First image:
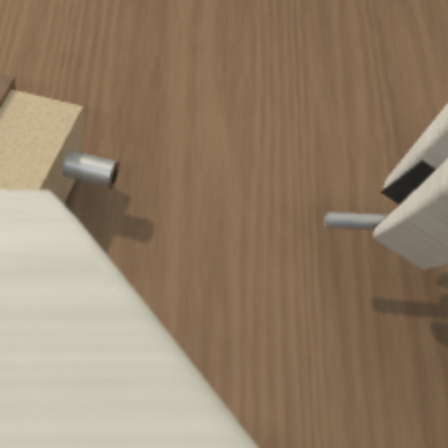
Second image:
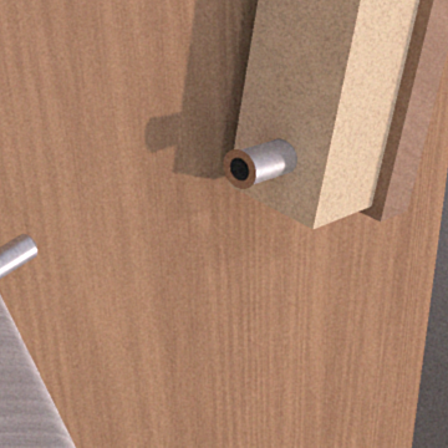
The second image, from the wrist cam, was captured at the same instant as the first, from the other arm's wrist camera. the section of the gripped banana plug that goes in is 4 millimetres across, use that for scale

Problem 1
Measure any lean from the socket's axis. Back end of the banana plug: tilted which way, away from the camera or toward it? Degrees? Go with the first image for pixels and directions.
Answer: Away from the camera, 7°
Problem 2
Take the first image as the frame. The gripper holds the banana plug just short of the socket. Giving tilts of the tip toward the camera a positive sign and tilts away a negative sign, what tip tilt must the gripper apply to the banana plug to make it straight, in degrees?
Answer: -7°
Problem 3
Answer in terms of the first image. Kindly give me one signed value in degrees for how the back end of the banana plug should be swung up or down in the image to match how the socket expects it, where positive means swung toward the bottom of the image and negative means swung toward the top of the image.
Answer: +12°
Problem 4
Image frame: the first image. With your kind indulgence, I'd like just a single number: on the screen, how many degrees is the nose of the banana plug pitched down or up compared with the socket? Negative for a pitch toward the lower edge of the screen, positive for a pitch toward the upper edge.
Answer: -12°
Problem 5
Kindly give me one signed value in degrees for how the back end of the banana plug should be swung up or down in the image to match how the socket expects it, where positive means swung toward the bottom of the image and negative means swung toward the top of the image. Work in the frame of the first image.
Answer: +12°
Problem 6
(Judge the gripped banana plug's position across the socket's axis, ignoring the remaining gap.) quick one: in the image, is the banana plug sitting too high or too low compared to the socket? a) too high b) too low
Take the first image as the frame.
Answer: a
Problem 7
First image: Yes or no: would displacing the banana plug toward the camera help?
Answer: No
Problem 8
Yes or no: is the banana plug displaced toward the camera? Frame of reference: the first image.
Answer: Yes
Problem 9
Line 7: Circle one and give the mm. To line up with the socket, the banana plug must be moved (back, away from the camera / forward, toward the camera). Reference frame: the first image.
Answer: Back, away from the camera, 6 mm
